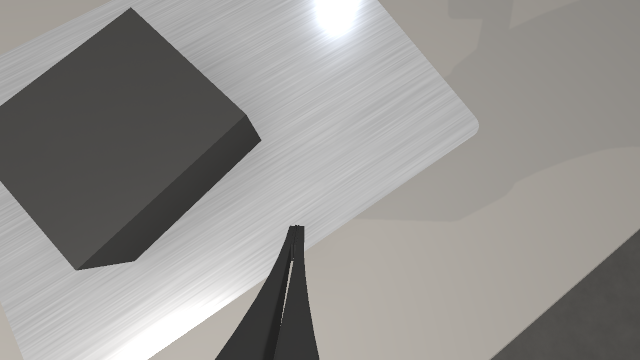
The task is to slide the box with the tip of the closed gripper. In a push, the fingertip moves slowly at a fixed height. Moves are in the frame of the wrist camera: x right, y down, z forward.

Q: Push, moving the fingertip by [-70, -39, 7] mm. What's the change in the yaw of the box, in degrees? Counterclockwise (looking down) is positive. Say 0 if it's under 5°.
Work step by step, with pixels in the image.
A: The push goes from [297, 231] to [171, 159].
In the image, it goes mostly left.
The center of mass is at [132, 138]. Projected to the push's height, it's at [144, 144].
The push's line passes through the center of mass.
Pushing left, through the center of mass, slides it with almost no turn.
Answer: 0
